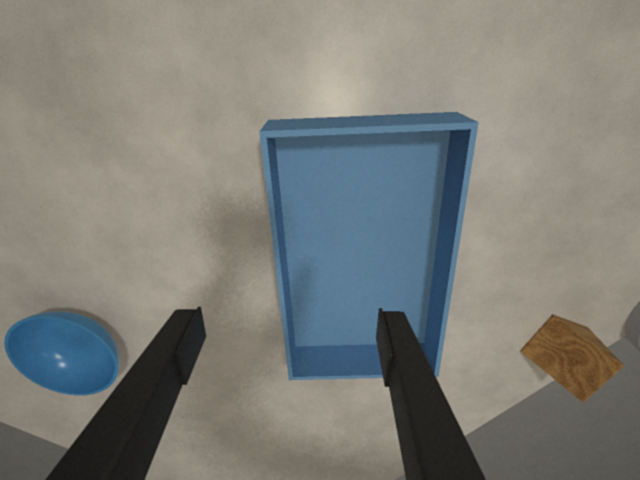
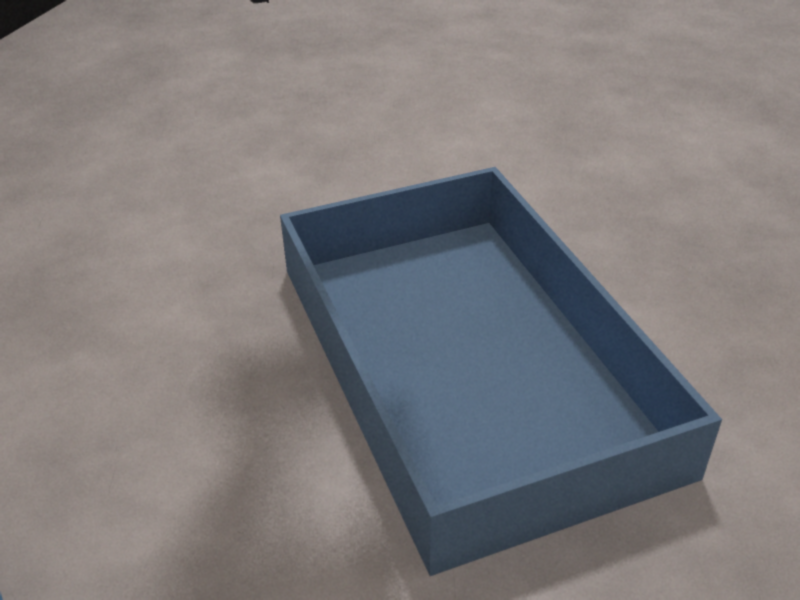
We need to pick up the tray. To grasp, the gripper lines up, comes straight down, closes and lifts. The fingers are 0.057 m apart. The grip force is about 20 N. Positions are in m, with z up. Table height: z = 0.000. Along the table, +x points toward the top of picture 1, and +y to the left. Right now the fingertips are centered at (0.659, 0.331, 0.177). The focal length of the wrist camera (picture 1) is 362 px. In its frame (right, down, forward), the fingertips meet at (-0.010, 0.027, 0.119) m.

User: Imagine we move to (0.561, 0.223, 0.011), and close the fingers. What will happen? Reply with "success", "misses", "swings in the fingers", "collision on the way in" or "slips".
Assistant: success

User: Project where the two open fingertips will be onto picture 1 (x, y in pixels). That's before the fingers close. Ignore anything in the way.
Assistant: (402, 282) and (469, 282)

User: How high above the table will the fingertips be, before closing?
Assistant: 0.011 m
